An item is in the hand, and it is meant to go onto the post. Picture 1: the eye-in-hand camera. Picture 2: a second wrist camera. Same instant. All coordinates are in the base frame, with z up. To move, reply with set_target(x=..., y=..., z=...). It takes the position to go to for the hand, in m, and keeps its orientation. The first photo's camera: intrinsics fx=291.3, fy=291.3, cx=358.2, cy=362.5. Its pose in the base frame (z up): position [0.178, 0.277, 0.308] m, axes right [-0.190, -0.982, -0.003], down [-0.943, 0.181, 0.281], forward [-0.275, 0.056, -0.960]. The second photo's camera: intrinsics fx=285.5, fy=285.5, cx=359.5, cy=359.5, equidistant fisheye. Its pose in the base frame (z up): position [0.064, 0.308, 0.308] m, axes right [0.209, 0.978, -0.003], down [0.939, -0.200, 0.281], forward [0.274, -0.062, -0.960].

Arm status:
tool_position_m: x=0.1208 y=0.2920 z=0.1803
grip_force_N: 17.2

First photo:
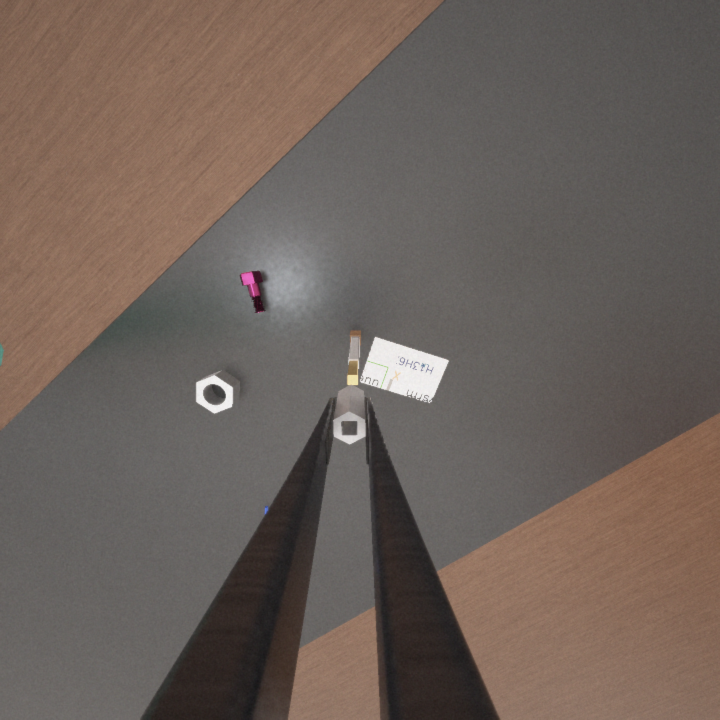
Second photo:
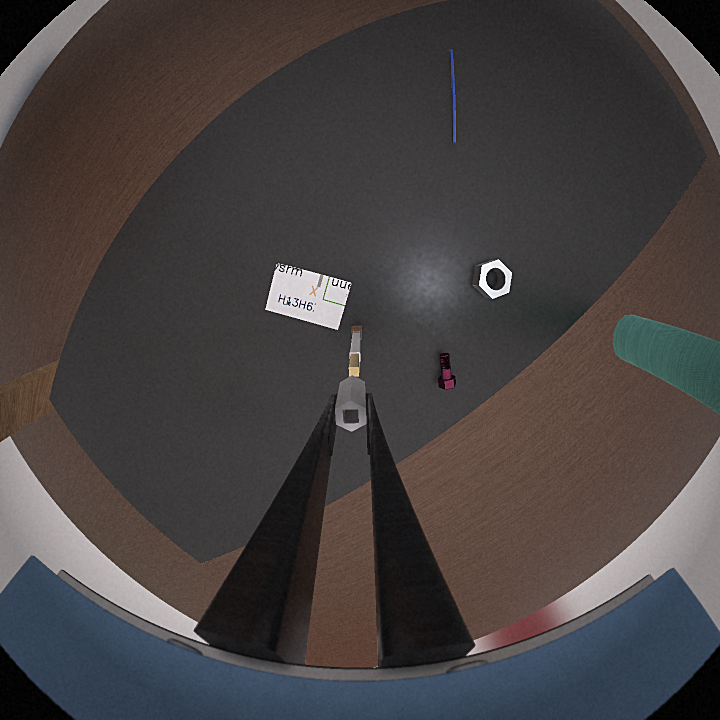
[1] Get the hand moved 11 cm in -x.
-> set_target(x=0.0108, y=0.2920, z=0.1803)
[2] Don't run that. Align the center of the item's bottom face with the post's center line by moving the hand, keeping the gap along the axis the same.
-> set_target(x=0.1208, y=0.2920, z=0.1803)
